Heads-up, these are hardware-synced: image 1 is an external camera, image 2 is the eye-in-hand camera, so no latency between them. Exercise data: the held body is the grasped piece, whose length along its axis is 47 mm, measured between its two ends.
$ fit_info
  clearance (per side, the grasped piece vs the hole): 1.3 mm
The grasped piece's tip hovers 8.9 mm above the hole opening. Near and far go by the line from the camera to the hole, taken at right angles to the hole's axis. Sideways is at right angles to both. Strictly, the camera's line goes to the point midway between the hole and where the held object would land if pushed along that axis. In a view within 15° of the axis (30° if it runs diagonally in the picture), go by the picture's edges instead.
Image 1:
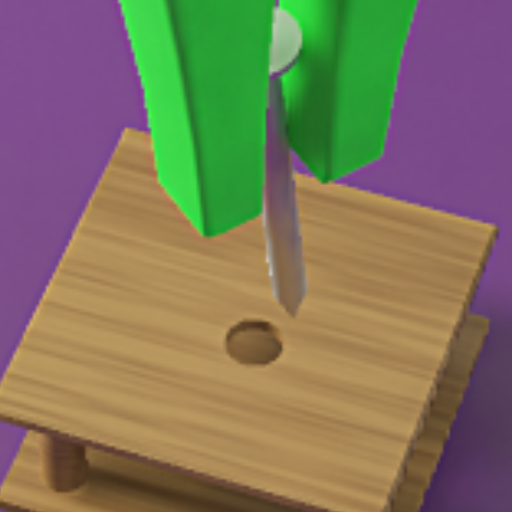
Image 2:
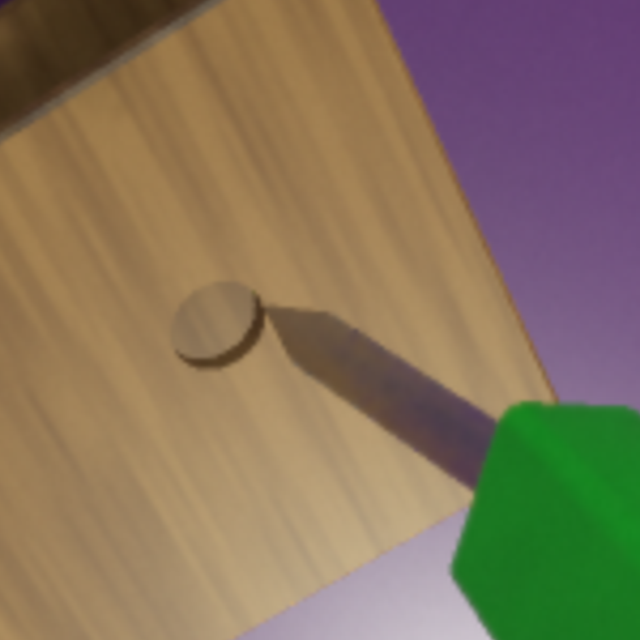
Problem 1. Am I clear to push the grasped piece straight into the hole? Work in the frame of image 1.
No. Tilt the grasped piece's back end 4 deg to the right and 7 deg further from the camera, pivoting on its tip. Move the grasped piece 4 mm to the left and 3 mm further from the camera. Then push it straight in.
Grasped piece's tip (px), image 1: [292, 315]
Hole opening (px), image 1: [254, 342]
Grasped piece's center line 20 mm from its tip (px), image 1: [279, 205]
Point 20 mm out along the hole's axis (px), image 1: [255, 216]
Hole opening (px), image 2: [217, 325]
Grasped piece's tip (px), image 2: [268, 309]
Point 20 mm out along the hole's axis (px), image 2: [347, 476]
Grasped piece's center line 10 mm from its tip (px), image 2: [364, 374]
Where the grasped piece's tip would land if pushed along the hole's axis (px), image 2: [215, 251]
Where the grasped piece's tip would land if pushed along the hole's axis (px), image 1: [291, 369]
